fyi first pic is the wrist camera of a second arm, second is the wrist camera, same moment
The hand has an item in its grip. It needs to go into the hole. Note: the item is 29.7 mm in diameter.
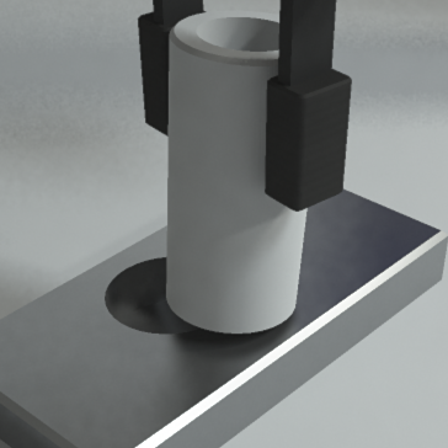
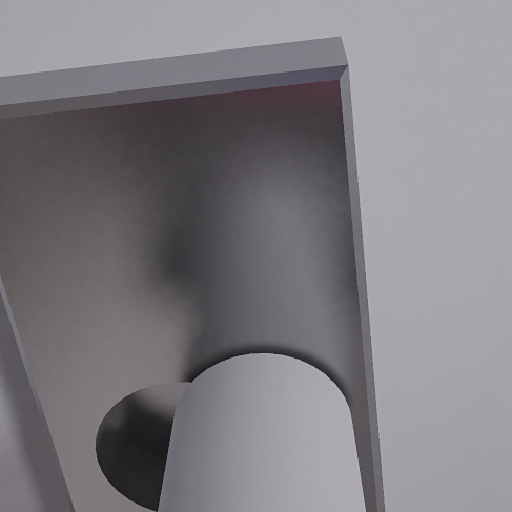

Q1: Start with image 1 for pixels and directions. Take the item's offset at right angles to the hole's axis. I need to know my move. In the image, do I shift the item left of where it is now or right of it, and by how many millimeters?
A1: Left of it, 14.0 mm
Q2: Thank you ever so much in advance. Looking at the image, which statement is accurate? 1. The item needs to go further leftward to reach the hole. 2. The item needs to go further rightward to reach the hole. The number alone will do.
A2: 1
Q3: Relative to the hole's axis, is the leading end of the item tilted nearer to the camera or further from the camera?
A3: Nearer
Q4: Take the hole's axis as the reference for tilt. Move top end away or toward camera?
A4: toward
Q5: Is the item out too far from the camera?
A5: No
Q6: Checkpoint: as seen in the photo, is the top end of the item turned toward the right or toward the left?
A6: right
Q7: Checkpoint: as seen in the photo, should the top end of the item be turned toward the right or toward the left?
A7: left
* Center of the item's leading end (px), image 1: [231, 296]
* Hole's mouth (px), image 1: [170, 293]
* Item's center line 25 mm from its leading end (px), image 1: [237, 194]
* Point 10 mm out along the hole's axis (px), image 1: [167, 257]
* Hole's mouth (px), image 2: [185, 452]
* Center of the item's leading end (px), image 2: [262, 430]
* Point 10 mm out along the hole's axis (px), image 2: [179, 497]
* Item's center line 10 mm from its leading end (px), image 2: [262, 471]
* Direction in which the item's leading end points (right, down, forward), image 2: [0.00, -0.36, 0.93]
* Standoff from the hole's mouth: 0.0027 m
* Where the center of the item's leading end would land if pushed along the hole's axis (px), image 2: [262, 419]
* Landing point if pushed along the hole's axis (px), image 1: [231, 306]
